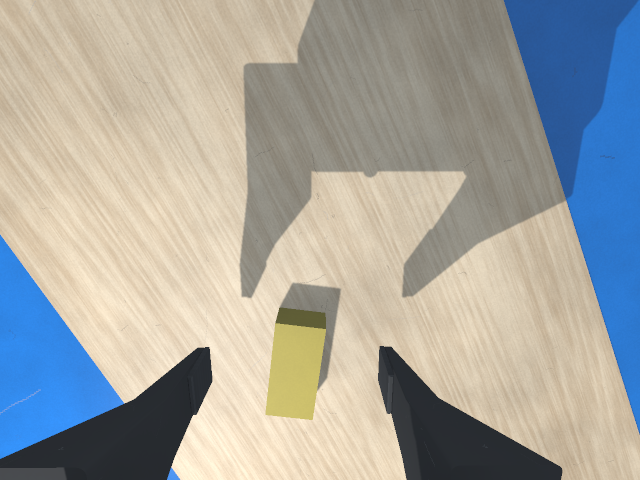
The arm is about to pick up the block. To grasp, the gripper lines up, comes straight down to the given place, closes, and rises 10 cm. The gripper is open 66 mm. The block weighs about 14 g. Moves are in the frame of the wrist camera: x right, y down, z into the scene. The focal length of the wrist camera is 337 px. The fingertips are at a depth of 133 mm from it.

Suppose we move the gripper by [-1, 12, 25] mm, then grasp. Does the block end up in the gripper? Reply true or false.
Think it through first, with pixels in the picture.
Open fingertips: [226, 368] and [366, 367]
Their height above the table: 7 mm
Way in: clear.
The fingers overlap it by 8 mm from their tips.
Width at the pads: 23 mm
Once gripped, the pads press on it head-on.
Weight: about 14 g
Center of mass: [295, 363], 3 mm horizontally from the middle of where it's gripped
The pads can hold that.
Answer: true
